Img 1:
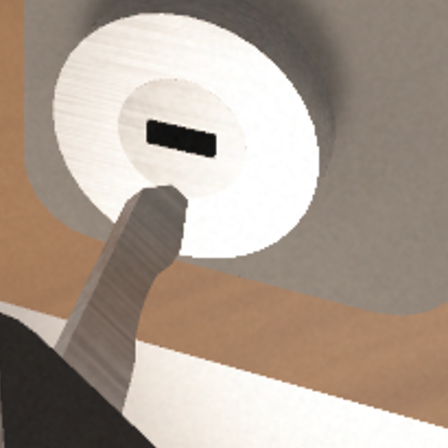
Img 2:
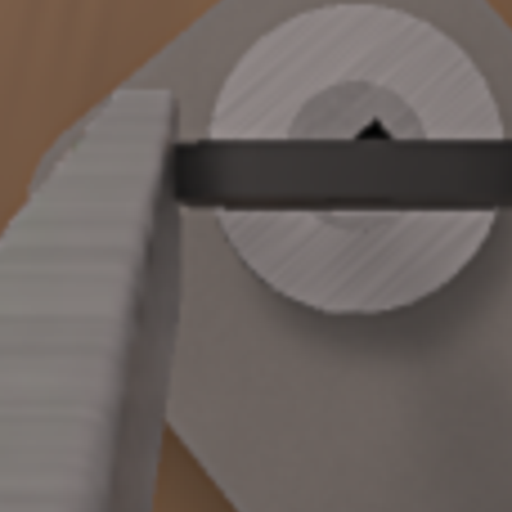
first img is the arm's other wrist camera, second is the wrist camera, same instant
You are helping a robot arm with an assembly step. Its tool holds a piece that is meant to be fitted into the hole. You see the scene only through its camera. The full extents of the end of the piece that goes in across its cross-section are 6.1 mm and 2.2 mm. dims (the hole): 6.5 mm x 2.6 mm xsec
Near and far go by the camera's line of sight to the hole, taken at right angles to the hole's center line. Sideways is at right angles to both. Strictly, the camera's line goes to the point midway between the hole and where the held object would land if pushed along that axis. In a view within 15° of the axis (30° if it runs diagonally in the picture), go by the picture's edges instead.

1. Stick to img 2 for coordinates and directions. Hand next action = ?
Tilt the piece's back end 5 degrees right, pivoting on its leading end. Turn it 41 degrees counterclockwise, as seen from its back end. Shift the piece 0.9 mm right and 4.4 mm up in the image. Then push it straight in.
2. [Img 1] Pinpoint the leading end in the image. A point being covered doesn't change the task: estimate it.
(171, 198)
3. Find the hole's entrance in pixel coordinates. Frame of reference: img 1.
(181, 138)
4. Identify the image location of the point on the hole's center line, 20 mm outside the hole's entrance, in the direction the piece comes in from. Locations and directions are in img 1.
(102, 260)
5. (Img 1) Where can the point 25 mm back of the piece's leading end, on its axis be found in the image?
(79, 402)
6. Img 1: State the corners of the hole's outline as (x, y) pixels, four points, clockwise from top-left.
(147, 118), (217, 134), (215, 159), (146, 142)
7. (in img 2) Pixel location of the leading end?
(359, 201)
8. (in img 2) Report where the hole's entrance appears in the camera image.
(356, 155)
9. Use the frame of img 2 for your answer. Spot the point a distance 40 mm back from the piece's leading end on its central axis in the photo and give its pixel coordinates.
(359, 173)
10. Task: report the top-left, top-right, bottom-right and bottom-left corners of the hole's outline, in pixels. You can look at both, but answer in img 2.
(316, 169), (376, 116), (396, 141), (337, 194)
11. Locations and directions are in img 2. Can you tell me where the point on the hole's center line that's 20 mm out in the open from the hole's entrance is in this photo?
(378, 136)
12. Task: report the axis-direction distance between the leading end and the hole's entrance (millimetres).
13.3 mm
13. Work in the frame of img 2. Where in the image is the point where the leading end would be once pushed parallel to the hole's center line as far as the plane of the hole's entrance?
(346, 209)
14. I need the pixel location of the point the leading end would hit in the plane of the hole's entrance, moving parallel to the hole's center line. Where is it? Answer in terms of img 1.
(220, 120)
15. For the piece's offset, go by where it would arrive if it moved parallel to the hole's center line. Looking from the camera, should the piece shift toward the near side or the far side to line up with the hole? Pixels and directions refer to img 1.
Far side
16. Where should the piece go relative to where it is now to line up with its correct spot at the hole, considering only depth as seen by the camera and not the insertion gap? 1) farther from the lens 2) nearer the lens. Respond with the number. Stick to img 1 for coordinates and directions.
1
